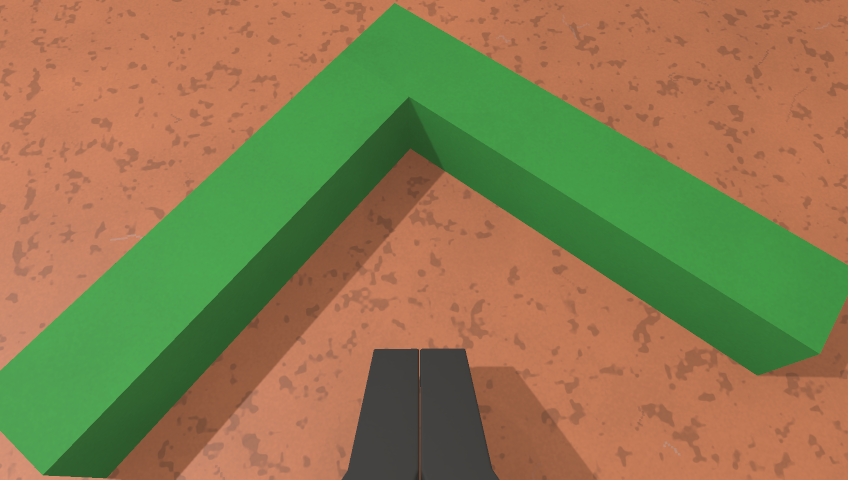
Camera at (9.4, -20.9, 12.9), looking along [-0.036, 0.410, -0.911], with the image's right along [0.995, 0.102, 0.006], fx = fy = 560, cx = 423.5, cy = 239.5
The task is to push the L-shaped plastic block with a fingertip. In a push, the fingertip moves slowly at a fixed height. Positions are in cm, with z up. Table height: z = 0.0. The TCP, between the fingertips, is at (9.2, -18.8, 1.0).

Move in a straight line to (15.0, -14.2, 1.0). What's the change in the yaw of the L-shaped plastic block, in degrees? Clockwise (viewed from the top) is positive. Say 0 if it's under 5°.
-17

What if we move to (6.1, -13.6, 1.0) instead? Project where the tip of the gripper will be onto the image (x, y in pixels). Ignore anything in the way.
(316, 156)

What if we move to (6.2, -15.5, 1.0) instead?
(307, 228)

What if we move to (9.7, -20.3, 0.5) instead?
(438, 462)
